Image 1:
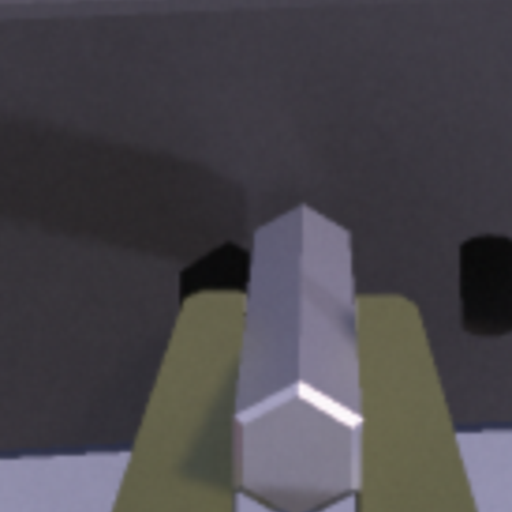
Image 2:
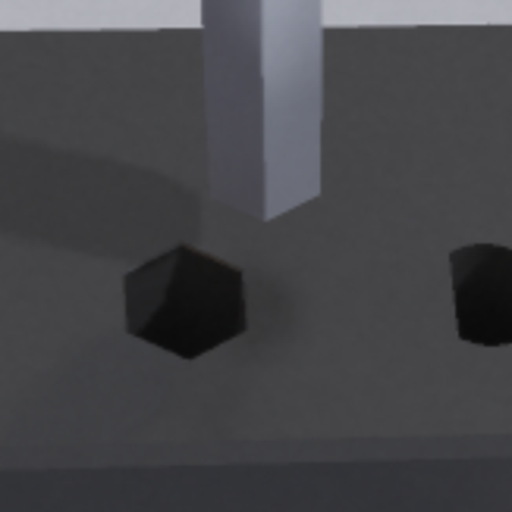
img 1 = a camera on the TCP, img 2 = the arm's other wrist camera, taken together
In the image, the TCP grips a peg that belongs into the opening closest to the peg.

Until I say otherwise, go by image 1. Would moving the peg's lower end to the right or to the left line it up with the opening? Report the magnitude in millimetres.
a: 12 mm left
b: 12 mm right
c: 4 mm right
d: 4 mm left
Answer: d

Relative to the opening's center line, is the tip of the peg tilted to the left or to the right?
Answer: Right

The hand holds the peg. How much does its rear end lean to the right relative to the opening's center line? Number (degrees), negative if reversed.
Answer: -5

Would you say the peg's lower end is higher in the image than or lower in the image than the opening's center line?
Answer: Higher

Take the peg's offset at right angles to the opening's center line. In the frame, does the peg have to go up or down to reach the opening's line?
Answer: It has to go down in the frame.

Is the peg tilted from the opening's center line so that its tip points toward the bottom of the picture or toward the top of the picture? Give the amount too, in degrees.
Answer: Down, 1°
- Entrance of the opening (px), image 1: (230, 299)
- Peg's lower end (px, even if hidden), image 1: (301, 256)
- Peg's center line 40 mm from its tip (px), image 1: (298, 406)
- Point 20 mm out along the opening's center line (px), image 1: (247, 373)
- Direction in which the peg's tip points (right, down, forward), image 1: [-0.02, -0.15, 0.99]
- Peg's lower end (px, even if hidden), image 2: (264, 175)
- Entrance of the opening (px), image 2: (185, 300)
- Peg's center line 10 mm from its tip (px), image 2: (262, 37)
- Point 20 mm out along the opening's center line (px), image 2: (199, 36)
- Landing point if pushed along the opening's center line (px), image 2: (258, 243)
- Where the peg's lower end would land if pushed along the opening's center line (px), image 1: (295, 239)
